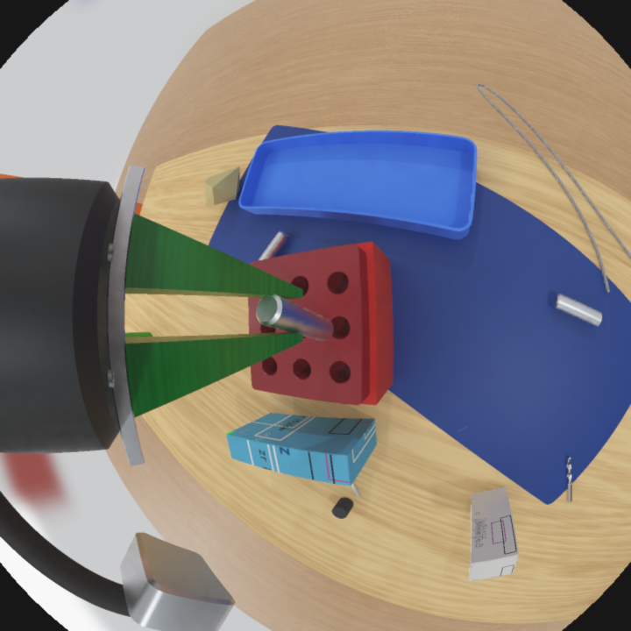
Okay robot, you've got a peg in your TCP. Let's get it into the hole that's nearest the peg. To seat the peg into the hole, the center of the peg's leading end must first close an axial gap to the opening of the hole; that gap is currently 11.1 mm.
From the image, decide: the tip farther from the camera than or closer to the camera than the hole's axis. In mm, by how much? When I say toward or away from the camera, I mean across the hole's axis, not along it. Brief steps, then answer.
Tip at [323, 329], hole at [338, 327]
Gap along the axis ≈ 11.1 mm
Pushed straight in, it lands at [331, 328]
Its miss has a component of 6.9 px farther from the camera
Scale that way ≈ 1.48 px/mm
Offset = 6.9 / 1.48 = 4.7 mm
=> 4.7 mm farther

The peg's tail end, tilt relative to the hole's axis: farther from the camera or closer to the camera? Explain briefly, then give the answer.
Tip at [323, 329]
50 mm back along its center line: [271, 310]
If it were straight, that would be at [269, 335]
The difference has a component of 3.2 px closer to the camera
At about 1.91 px/mm, that's 3.2 / 1.91 = 1.7 mm
Its tail end leans asin(1.7 / 50) = 2° that way, so its tip points farther from the camera
=> closer

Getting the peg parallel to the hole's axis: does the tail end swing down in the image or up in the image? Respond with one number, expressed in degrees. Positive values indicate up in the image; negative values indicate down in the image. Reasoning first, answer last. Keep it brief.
Tip at [323, 329]
50 mm back along its center line: [271, 310]
If it were straight, that would be at [269, 335]
The difference has a component of 24.9 px up in the image
At about 2.45 px/mm, that's 24.9 / 2.45 = 10.2 mm
Its tail end leans asin(10.2 / 50) = 12° that way, so its tip points down in the image
=> -12

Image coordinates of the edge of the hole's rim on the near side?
[349, 326]

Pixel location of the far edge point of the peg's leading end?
[315, 330]

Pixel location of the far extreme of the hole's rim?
[328, 329]

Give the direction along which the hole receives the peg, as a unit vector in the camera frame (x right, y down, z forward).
[0.47, 0.00, 0.88]

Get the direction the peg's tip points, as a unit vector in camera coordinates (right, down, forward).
[0.46, 0.21, 0.87]

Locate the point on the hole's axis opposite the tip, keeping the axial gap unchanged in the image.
[331, 328]

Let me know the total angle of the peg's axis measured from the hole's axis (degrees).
12
